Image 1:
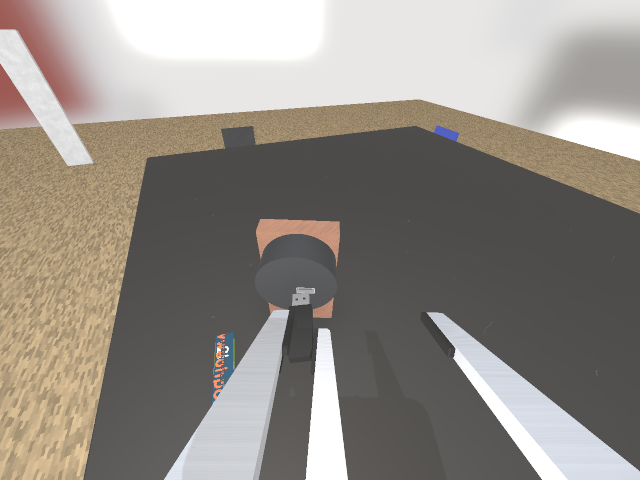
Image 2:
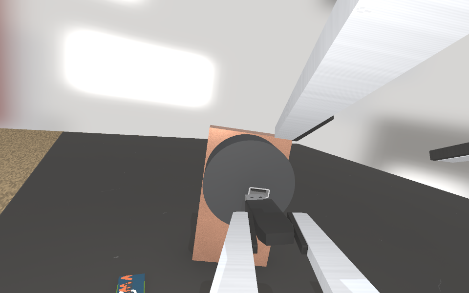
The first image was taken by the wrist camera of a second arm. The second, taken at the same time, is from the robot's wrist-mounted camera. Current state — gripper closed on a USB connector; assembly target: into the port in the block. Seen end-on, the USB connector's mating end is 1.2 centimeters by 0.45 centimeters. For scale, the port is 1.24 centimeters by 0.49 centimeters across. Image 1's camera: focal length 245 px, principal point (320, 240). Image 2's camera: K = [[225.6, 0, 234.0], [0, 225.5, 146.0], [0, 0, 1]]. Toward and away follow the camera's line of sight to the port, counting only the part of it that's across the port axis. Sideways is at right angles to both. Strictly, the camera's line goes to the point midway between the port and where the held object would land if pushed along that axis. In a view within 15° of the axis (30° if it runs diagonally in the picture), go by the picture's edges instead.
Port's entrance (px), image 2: (258, 192)
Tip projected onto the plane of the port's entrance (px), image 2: (253, 196)
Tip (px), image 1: (301, 295)
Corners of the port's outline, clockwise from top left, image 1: (297, 288), (313, 288), (313, 292), (297, 292)
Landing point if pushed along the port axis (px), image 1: (301, 292)
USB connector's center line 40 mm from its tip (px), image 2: (273, 228)
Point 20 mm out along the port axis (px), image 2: (265, 207)

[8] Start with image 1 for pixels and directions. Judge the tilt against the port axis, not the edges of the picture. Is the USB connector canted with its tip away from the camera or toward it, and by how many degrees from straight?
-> Tip away from the camera, 5°
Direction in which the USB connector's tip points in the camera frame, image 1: [-0.05, -0.58, 0.81]
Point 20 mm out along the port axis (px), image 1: (303, 313)

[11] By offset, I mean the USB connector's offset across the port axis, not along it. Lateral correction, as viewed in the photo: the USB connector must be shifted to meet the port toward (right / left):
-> Right

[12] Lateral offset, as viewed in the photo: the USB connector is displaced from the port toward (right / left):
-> Left

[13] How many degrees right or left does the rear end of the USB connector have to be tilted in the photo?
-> 4° left.

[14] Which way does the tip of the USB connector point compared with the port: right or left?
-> Left
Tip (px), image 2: (253, 197)
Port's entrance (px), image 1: (305, 290)
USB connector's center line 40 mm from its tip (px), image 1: (300, 344)

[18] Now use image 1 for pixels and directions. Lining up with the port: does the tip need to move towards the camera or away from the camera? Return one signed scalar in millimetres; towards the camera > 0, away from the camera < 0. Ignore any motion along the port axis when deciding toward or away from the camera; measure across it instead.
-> 3

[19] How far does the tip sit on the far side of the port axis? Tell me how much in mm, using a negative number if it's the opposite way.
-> 3
